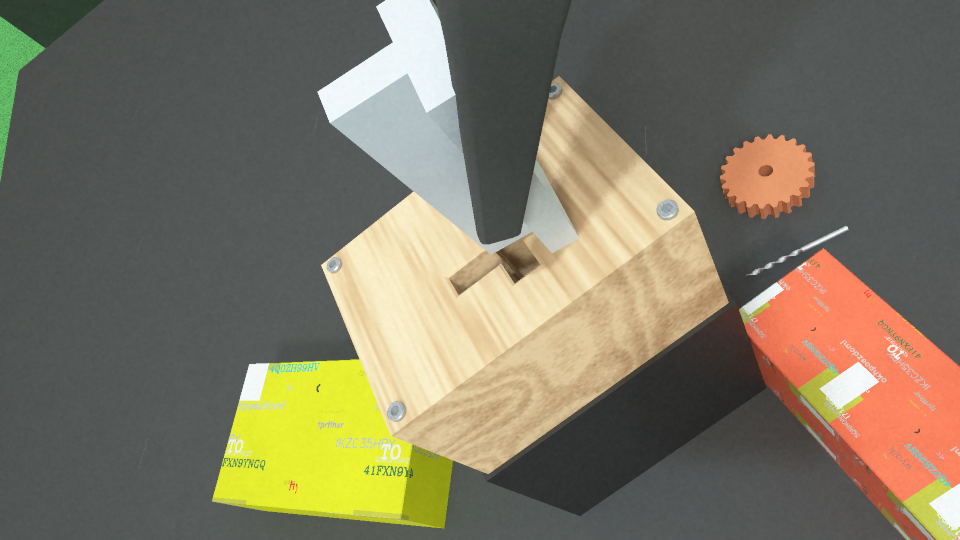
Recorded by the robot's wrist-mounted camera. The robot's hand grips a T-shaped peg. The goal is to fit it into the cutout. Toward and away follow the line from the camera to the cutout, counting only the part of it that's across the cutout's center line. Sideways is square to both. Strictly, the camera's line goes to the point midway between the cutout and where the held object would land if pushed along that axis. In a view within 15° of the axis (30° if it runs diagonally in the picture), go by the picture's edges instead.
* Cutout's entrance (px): [485, 260]
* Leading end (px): [522, 223]
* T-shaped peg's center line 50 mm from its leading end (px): [469, 165]
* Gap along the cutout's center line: 4 mm
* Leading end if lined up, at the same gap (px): [480, 255]
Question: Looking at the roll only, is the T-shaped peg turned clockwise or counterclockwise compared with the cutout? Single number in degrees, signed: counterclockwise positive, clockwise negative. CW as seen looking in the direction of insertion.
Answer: -9
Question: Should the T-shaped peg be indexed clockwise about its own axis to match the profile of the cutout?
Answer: No
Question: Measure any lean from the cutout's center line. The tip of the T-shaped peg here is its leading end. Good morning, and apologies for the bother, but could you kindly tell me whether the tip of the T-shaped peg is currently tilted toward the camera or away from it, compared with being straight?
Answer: Away
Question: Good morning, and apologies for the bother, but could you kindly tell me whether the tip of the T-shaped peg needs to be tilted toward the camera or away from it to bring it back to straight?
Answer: Toward
